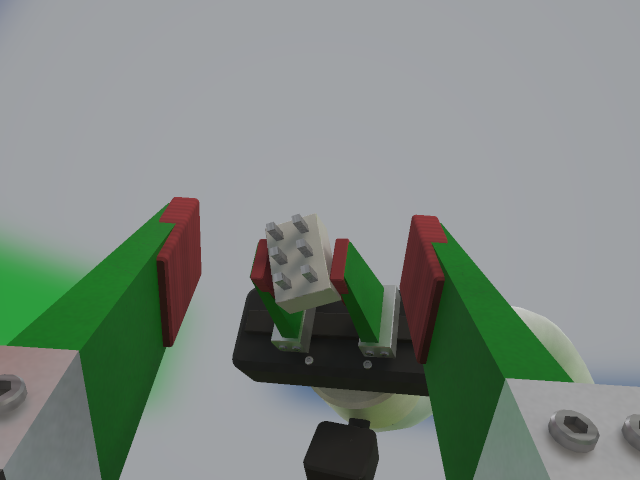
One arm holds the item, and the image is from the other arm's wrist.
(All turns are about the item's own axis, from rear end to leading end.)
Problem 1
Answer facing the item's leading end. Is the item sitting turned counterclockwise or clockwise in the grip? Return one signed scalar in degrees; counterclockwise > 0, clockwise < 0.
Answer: +17

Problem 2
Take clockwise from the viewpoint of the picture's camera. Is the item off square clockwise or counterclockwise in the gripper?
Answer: Counterclockwise
